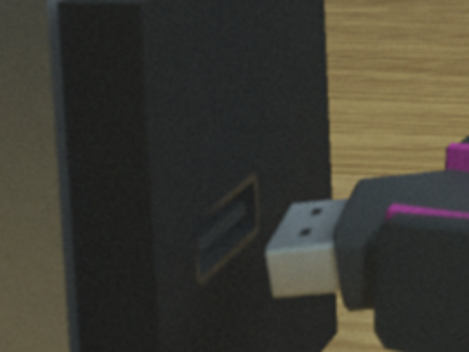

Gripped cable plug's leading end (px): x=282, y=249
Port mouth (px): x=227, y=227
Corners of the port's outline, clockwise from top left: x=196, y=226, x=254, y=180, x=256, y=227, x=199, y=278
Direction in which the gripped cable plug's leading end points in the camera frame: [-0.97, 0.13, 0.21]
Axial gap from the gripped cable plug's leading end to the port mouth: 8 mm
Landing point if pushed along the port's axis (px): x=228, y=244
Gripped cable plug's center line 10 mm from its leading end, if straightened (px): x=351, y=254
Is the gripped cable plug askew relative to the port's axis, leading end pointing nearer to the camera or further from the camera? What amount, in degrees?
Nearer, 7 degrees
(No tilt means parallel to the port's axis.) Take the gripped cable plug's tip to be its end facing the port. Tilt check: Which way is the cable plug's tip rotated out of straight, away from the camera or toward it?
The tip is rotated 7° toward the camera.
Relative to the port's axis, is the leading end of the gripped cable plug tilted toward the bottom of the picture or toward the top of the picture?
Down
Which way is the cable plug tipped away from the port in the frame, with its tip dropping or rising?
dropping
